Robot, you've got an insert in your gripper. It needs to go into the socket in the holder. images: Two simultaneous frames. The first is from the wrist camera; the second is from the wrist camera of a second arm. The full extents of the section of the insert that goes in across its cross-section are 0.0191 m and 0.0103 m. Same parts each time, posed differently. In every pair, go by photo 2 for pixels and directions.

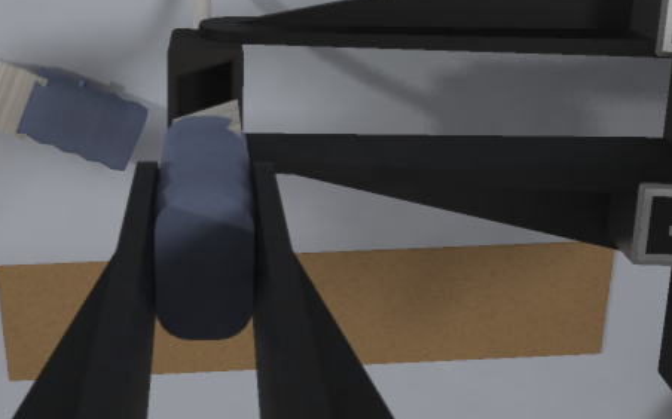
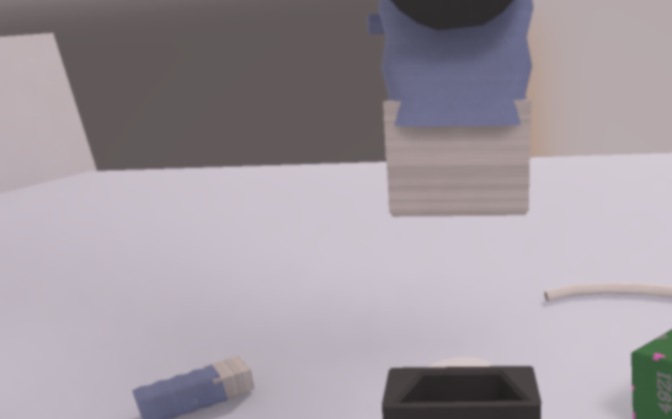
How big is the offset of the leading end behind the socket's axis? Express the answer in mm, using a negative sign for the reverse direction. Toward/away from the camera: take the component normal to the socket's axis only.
0.0

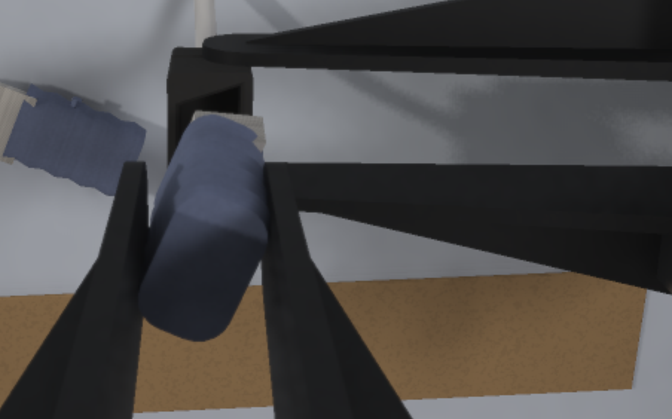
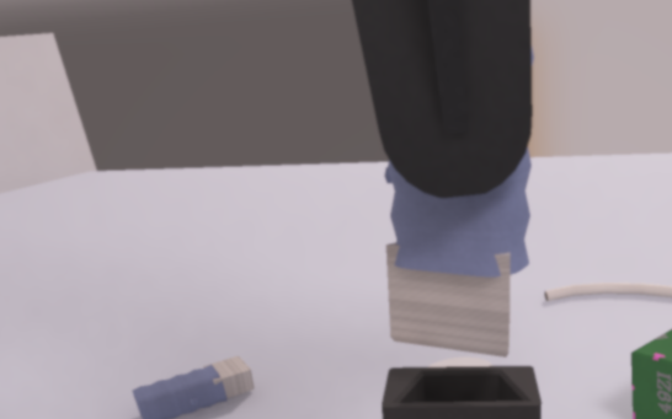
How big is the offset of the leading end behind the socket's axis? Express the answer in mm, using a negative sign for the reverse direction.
0.0

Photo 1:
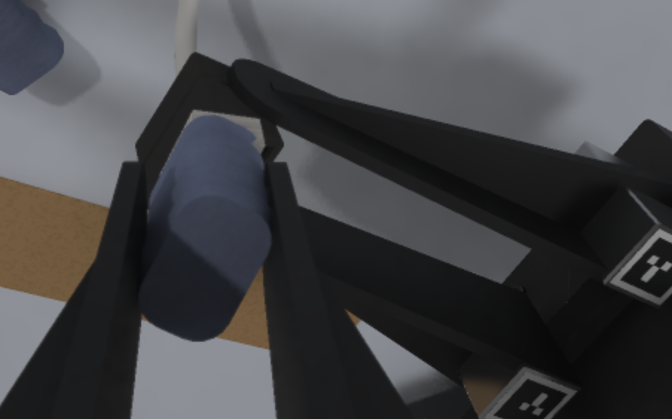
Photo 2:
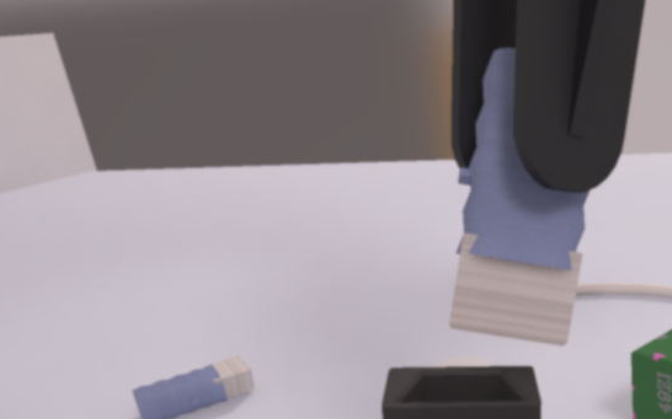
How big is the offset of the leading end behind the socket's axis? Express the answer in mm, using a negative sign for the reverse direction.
7.8
